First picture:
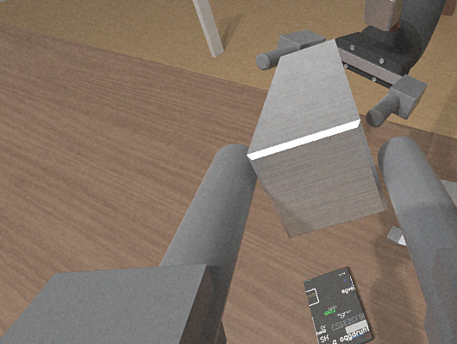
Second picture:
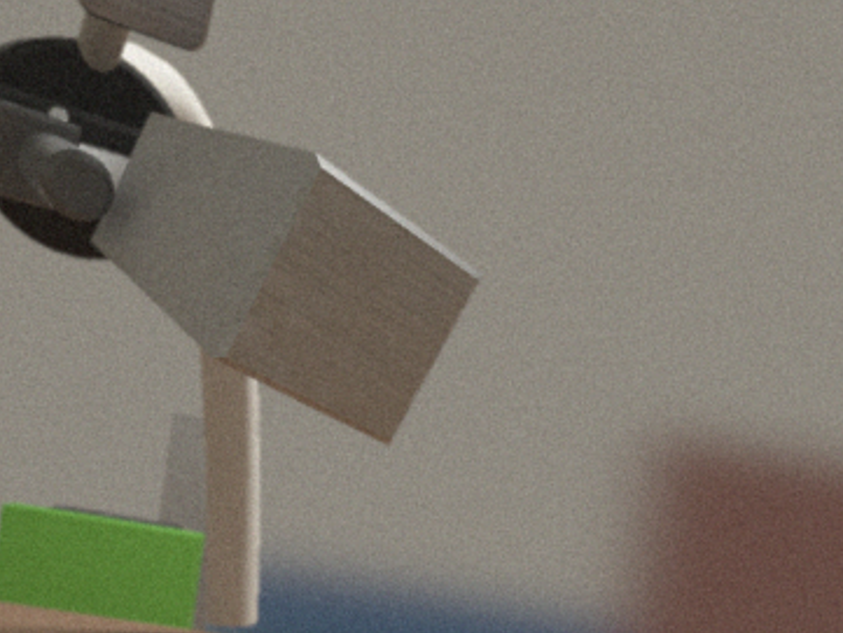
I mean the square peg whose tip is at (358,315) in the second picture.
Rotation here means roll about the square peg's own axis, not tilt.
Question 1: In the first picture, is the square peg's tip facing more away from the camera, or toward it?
away
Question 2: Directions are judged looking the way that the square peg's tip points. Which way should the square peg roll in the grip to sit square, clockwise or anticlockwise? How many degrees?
17° clockwise
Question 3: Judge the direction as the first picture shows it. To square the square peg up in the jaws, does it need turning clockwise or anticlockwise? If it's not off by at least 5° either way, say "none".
clockwise
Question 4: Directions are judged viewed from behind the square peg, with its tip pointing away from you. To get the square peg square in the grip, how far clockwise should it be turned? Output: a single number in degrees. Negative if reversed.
17
